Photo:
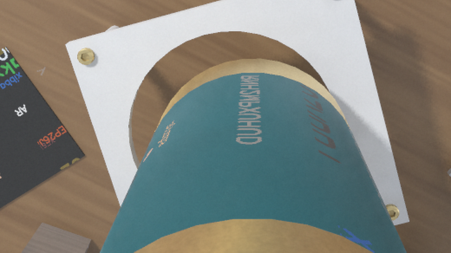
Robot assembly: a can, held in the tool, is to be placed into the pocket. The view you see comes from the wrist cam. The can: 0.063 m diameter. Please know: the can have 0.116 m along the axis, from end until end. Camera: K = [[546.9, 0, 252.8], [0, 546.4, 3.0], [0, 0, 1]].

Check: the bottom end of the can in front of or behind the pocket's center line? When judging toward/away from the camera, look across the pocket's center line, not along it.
behind
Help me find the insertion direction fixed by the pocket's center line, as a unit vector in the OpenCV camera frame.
[0.00, -0.16, 0.99]
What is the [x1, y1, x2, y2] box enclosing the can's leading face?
[162, 63, 343, 234]
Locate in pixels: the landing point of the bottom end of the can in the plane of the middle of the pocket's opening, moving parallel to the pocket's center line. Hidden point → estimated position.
(253, 142)
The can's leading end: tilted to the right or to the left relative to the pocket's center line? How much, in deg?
0°
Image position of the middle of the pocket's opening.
(233, 133)
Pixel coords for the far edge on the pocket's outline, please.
(229, 229)
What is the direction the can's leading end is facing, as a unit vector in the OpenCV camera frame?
[0.00, -0.16, 0.99]
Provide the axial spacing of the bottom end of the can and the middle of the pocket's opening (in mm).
6.7 mm
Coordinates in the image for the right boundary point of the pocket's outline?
(337, 137)
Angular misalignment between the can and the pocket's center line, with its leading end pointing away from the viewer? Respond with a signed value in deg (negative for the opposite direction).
0
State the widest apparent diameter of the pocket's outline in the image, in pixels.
209 px
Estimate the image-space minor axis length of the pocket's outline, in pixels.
197 px
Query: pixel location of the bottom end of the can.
(253, 151)
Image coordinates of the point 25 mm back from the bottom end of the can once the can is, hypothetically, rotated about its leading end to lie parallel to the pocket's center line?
(253, 189)
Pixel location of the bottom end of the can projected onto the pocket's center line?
(232, 141)
